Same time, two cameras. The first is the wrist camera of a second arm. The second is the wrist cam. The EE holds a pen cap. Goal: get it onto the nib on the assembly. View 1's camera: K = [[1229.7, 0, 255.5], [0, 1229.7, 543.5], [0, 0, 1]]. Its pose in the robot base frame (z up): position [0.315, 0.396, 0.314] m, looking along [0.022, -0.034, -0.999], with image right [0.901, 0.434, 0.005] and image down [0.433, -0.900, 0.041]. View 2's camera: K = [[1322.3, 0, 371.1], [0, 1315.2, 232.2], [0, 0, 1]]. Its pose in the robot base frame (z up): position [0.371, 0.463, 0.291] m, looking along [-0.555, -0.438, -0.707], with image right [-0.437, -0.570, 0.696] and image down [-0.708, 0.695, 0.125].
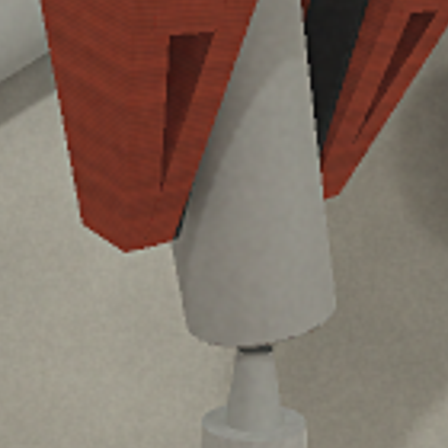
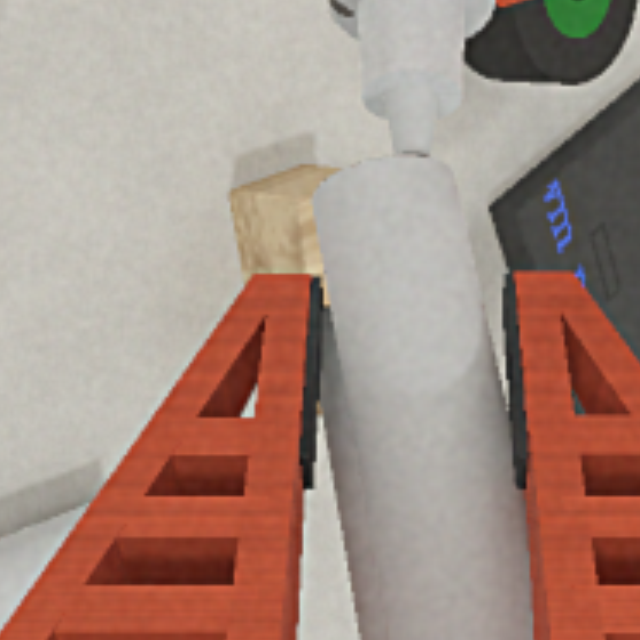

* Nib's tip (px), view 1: (255, 348)
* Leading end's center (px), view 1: (261, 315)
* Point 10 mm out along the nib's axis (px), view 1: (257, 226)
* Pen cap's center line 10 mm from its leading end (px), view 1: (243, 199)
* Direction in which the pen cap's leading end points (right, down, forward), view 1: [0.14, 0.82, 0.55]
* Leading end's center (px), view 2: (382, 187)
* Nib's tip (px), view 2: (412, 160)
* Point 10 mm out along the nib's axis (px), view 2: (412, 264)
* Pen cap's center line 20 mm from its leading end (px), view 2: (427, 406)
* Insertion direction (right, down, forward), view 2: [0.01, -0.89, 0.45]
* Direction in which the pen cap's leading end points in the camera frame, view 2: [-0.18, -0.90, 0.39]
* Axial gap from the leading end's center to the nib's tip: 1.9 mm
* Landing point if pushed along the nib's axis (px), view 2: (382, 168)
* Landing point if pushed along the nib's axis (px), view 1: (261, 337)
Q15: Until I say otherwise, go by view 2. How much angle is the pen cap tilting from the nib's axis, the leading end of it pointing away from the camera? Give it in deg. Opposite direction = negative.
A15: -4
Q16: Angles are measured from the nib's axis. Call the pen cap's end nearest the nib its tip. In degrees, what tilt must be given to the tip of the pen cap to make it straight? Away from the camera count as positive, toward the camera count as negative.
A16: +4°
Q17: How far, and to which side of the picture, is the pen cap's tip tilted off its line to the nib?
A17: 11° to the left
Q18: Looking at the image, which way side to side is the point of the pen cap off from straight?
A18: Left
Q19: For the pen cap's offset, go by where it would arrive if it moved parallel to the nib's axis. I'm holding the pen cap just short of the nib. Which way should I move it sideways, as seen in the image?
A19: Right.
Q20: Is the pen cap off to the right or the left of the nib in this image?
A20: The left
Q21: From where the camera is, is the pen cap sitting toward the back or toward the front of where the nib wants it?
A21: back
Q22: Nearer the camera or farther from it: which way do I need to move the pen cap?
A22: Nearer the camera.
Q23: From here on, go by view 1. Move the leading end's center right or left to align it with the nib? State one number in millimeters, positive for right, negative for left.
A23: -0.5
